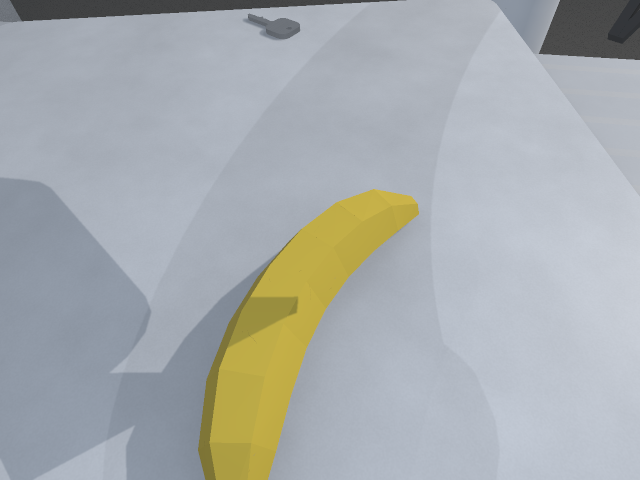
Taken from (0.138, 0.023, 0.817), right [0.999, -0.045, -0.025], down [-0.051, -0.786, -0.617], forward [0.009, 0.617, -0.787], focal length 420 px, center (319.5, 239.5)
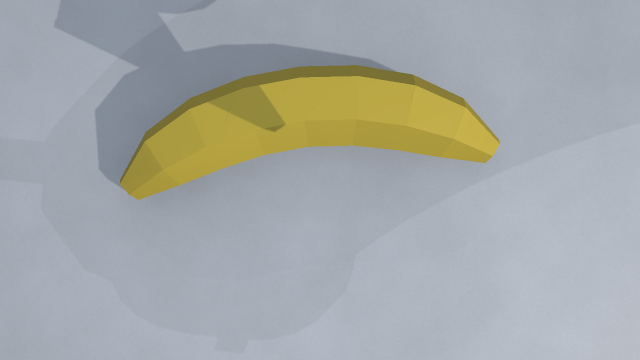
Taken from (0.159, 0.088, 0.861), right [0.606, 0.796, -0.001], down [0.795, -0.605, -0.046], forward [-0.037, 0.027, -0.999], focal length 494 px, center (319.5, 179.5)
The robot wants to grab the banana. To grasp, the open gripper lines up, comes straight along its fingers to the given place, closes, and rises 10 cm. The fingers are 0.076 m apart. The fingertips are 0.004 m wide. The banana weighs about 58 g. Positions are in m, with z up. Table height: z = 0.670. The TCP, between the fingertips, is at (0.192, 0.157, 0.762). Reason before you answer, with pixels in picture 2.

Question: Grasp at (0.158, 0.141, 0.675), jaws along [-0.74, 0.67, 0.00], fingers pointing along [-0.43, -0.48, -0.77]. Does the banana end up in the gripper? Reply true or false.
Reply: Open fingertips: (423, 215) and (437, 16)
Their height above the table: 0.005 m
Way in: clear.
The fingers overlap it by 0.018 m from their tips.
Width at the pads: 0.024 m
Once gripped, the pads press on it about 10° from head-on.
Weight: about 58 g
Center of mass: (305, 121)
The pads can hold that.
Answer: true
